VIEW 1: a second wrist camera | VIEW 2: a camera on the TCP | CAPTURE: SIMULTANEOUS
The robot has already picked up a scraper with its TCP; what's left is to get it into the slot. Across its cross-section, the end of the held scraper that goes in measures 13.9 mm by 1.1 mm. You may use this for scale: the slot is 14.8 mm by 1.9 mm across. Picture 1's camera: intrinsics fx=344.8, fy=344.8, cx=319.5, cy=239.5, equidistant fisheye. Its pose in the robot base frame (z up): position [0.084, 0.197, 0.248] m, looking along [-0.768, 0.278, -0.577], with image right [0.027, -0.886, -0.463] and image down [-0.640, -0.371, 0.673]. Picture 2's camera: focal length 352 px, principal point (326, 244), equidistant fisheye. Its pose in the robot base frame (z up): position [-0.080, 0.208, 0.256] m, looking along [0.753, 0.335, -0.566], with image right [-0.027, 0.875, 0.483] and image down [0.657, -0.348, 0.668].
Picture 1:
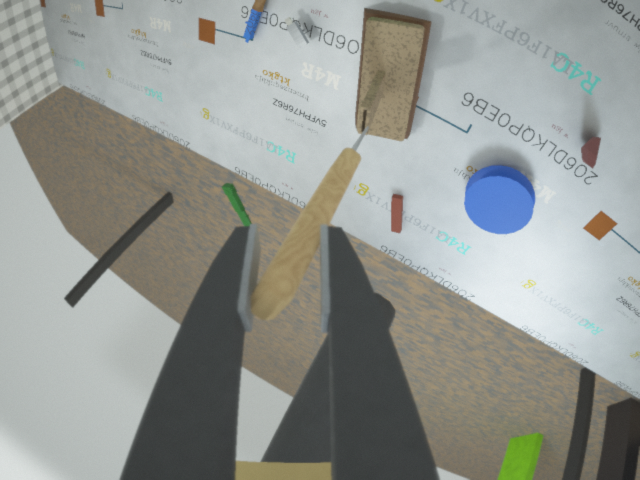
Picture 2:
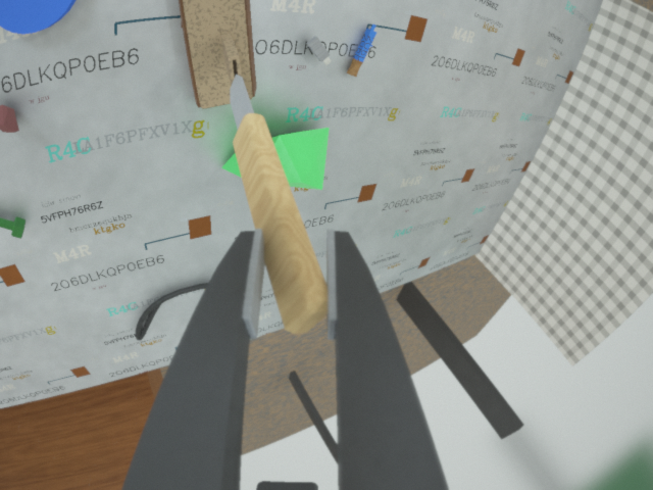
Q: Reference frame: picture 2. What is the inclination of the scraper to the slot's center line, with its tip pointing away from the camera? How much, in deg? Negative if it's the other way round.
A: -9
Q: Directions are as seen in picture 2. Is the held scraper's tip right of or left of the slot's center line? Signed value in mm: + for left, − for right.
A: 2.2
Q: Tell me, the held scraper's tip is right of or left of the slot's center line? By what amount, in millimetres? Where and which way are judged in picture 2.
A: 2.2 mm left
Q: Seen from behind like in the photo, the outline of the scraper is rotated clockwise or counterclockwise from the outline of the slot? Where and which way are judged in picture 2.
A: clockwise
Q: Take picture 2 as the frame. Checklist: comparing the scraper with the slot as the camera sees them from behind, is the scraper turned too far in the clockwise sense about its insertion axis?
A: Yes
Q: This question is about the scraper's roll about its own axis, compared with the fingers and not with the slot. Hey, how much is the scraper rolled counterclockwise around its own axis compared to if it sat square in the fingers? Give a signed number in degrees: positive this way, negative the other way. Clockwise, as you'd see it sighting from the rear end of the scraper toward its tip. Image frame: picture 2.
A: -29
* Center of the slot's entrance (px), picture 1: (363, 121)
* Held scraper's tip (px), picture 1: (363, 131)
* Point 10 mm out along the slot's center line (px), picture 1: (360, 129)
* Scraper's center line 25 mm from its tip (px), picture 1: (353, 149)
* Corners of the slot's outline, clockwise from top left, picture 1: (363, 109), (366, 110), (364, 132), (361, 131)
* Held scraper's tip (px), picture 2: (233, 81)
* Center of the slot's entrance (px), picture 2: (235, 73)
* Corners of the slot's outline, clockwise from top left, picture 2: (232, 60), (236, 59), (239, 85), (235, 86)
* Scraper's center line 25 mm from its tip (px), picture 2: (241, 108)
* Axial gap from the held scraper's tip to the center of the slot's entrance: 11.2 mm
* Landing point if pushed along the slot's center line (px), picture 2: (231, 73)
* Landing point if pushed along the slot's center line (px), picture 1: (367, 122)
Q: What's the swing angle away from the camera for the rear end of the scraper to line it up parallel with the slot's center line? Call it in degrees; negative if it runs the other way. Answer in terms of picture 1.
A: 8
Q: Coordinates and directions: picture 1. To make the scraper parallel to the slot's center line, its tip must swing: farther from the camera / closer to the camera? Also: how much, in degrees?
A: 8° closer
